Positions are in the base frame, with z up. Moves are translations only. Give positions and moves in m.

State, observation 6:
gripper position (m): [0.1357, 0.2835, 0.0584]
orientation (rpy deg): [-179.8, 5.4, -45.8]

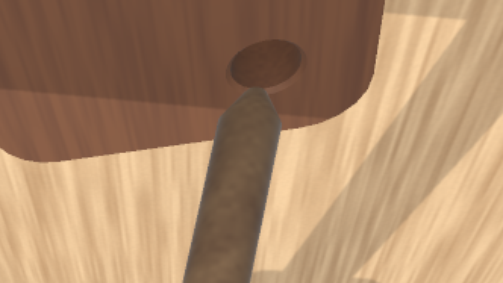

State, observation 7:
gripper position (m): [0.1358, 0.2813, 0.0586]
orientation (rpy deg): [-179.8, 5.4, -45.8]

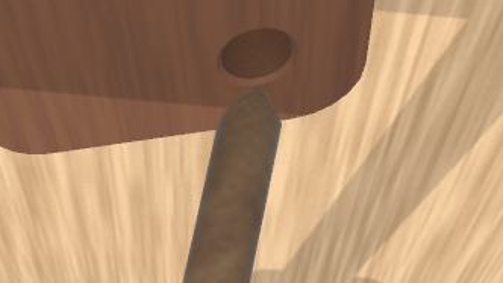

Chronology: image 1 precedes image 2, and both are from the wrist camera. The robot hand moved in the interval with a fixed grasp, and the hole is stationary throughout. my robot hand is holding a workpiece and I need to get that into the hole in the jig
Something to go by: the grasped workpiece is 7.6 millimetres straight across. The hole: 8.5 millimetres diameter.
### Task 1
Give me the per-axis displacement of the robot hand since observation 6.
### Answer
[0.0001, -0.0022, 0.0002]

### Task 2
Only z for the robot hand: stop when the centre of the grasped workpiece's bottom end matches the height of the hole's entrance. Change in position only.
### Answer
[0.0000, 0.0000, -0.0049]

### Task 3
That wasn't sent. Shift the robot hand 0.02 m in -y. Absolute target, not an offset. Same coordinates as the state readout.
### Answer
[0.1358, 0.2613, 0.0586]
